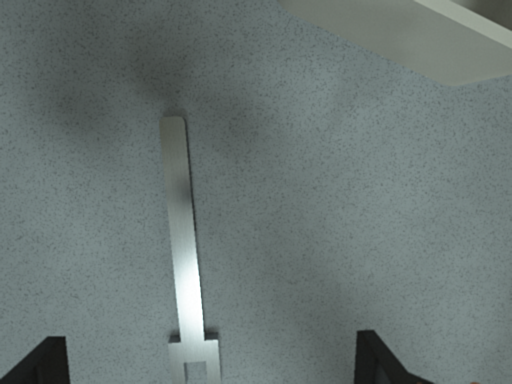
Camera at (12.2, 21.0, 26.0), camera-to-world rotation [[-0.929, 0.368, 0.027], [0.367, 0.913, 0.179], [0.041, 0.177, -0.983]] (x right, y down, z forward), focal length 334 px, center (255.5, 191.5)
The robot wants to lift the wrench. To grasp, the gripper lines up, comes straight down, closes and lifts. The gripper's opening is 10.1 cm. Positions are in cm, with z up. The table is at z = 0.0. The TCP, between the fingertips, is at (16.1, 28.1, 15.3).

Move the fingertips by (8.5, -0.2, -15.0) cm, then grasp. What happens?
A finger hits the wrench on the way in.

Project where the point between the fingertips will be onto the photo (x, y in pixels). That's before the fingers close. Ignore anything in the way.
(130, 270)
